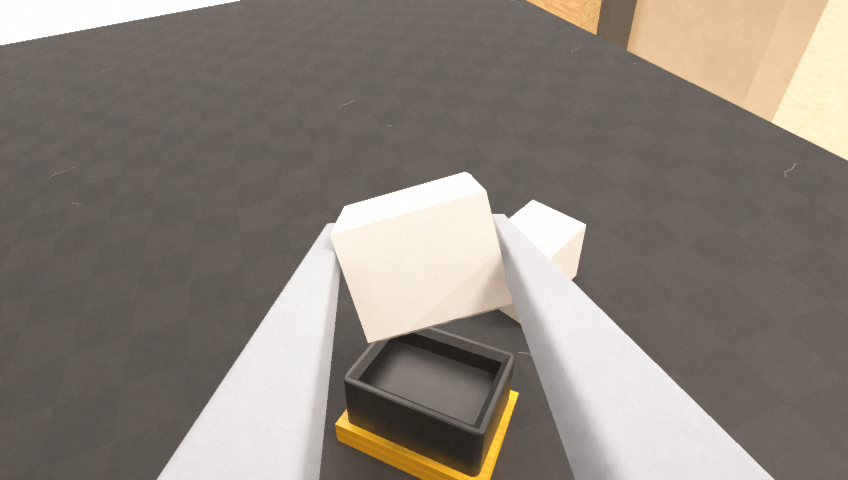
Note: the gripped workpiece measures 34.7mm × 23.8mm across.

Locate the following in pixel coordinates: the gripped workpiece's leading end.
(437, 304)
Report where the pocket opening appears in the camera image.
(431, 365)
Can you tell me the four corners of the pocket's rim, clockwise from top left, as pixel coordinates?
(398, 323), (502, 357), (474, 420), (357, 374)
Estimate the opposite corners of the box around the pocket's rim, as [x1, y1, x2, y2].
[357, 323, 502, 420]
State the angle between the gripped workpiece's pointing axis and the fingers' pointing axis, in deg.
106°
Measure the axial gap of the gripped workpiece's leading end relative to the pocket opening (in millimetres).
28.8 mm
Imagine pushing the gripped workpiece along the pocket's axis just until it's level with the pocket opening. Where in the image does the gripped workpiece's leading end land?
(434, 383)
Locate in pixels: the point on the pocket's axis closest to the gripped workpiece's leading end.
(434, 288)
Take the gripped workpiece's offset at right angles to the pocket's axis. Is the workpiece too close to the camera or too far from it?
Too close
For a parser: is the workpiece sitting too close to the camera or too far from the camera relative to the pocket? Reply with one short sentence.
It is too close to the camera.
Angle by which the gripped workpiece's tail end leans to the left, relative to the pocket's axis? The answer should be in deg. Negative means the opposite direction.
17
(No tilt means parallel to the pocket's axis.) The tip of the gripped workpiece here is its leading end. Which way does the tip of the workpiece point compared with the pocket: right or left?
Right
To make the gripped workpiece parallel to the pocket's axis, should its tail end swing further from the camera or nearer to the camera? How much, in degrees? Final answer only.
Nearer, 12°
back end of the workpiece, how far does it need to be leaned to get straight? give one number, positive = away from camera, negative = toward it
-12°
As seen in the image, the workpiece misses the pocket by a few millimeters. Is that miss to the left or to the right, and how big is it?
To the right, 0.9 mm
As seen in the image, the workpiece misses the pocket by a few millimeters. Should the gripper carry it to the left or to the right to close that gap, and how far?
To the left, 0.9 mm
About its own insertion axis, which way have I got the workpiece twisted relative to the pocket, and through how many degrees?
Counterclockwise, through 30 degrees.
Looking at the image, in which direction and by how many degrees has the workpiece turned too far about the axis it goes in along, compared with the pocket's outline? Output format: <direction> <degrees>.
counterclockwise 30
